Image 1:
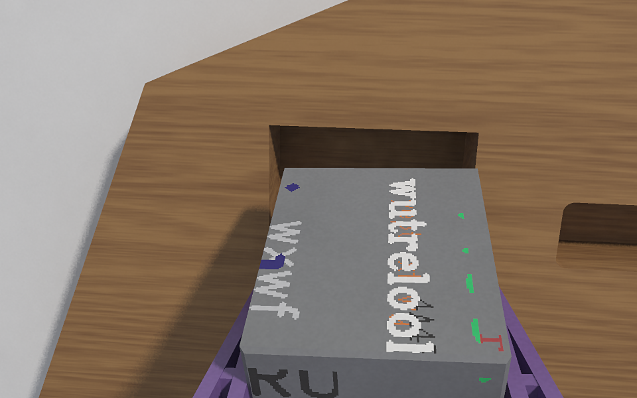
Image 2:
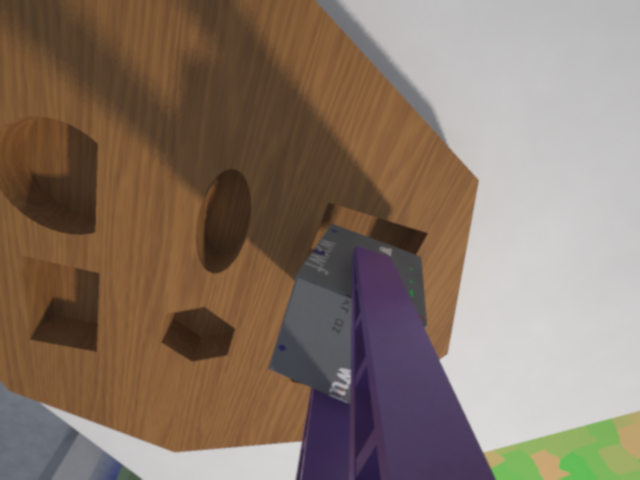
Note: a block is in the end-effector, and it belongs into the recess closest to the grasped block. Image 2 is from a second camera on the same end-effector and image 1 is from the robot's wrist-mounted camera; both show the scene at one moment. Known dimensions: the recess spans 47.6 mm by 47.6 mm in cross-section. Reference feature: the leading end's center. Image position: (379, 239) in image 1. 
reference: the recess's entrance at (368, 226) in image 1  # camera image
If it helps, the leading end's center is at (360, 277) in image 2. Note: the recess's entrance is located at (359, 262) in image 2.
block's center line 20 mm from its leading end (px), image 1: (377, 303)
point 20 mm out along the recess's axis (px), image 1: (367, 260)
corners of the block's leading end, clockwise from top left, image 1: (289, 168), (473, 169), (459, 301), (302, 297)
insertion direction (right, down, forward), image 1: [0.08, -0.32, 0.94]
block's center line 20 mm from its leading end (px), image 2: (353, 300)
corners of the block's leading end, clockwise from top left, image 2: (333, 225), (418, 257), (385, 326), (309, 295)
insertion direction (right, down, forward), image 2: [-0.05, -0.48, 0.87]
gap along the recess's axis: 8 mm
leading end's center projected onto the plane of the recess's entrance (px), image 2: (357, 267)
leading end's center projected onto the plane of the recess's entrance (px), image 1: (379, 226)
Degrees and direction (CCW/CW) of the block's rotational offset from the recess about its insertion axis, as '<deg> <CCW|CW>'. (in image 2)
2.9 CCW
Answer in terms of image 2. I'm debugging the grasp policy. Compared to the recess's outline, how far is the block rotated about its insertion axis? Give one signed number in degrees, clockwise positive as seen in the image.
-2.9°
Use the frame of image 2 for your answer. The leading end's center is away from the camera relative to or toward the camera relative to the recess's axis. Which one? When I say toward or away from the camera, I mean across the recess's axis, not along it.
away
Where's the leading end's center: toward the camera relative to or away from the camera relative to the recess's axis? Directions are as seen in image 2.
away
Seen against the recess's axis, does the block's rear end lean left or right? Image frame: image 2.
left
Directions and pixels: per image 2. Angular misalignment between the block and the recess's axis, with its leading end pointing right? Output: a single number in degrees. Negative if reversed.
14.2
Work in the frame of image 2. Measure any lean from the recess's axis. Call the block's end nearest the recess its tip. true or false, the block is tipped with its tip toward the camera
false
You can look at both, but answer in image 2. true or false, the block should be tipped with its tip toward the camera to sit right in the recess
true
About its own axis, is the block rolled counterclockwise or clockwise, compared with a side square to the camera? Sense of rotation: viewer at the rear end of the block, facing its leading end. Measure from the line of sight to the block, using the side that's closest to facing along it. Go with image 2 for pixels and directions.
clockwise
